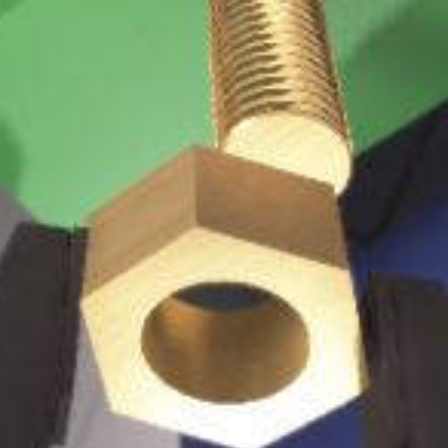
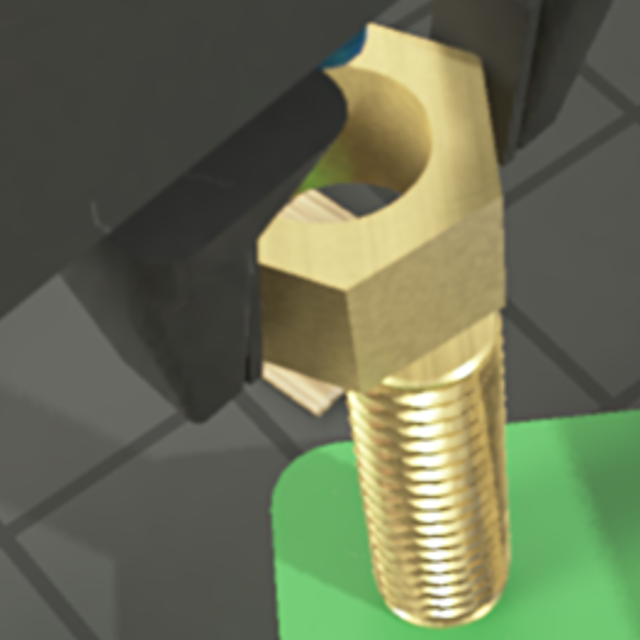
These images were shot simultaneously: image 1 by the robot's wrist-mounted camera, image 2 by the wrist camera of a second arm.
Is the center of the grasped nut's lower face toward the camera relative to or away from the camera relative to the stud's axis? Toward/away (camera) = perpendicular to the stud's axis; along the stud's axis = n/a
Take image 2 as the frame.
Toward
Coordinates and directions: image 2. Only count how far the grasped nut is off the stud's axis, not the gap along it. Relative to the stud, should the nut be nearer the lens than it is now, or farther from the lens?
Farther
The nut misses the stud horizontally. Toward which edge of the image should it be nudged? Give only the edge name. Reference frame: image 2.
right
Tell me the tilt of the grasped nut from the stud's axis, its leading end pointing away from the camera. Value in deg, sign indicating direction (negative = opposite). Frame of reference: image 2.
0
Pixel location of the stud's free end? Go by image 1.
[284, 167]
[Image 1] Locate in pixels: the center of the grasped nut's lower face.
[220, 252]
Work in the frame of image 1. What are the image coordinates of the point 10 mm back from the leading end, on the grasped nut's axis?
[223, 318]
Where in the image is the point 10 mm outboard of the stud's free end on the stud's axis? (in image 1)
[291, 222]
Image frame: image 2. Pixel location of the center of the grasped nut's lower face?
[346, 256]
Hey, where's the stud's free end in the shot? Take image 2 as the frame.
[418, 318]
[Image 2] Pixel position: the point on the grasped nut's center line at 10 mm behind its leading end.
[334, 174]
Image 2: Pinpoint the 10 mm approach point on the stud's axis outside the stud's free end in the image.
[411, 247]
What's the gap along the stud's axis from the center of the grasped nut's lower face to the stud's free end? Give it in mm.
16.3 mm
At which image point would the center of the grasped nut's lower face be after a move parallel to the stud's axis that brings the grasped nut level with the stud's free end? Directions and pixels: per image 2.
[363, 372]
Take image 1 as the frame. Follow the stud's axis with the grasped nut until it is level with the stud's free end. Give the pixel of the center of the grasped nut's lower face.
[215, 161]
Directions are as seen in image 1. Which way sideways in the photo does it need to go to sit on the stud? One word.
right
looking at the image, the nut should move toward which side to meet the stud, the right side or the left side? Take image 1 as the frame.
the right side
